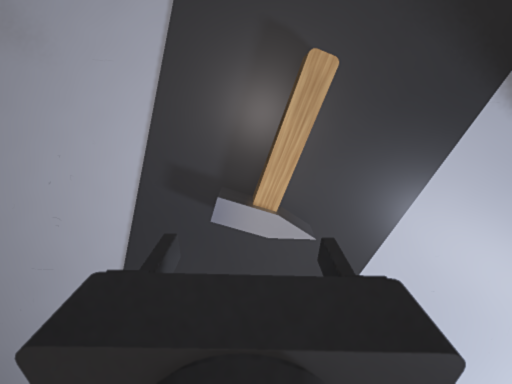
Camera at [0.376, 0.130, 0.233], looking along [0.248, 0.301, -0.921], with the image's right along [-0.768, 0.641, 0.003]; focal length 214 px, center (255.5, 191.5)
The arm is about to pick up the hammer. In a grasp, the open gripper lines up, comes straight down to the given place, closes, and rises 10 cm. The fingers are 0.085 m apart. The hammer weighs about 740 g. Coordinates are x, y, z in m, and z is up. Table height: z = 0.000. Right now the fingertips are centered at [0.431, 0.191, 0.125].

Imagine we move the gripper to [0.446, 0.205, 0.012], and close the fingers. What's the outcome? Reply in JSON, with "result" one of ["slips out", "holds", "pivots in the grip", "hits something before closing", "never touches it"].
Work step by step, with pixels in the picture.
Open fingertips: [212, 198] and [287, 200]
Their height above the table: 0.012 m
Way in: clear.
The fingers overlap it by 0.019 m from their tips.
Width at the pads: 0.073 m
Once gripped, the pads press on it about 15° from head-on.
Weight: about 740 g
Center of mass: [258, 209], 0.016 m horizontally from the middle of where it's gripped
The pads can hold that.
Answer: {"result": "holds"}
